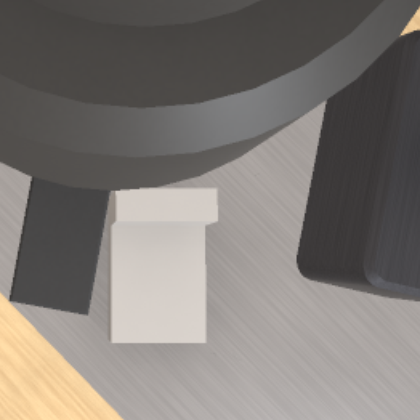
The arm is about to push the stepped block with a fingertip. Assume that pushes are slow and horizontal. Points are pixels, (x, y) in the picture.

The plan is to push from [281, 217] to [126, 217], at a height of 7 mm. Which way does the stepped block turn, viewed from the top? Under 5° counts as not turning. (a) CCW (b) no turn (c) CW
a
